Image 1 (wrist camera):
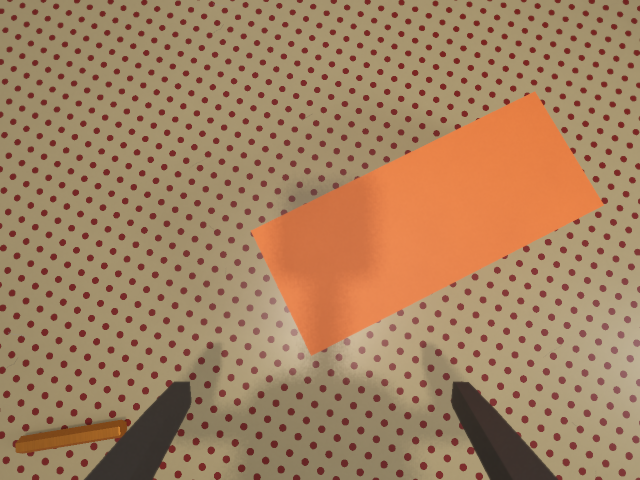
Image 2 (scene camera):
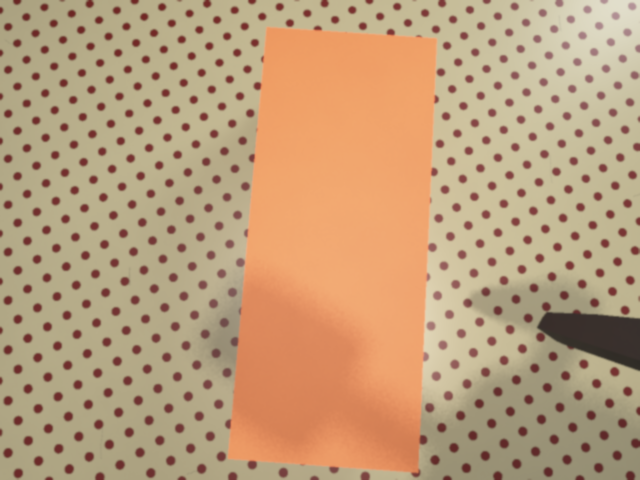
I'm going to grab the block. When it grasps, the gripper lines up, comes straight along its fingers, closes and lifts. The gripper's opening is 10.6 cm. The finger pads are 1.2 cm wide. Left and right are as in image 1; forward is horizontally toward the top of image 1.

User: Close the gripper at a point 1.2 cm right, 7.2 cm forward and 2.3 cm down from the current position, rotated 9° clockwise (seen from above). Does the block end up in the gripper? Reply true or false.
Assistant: false

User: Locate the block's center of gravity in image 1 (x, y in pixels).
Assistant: (412, 227)
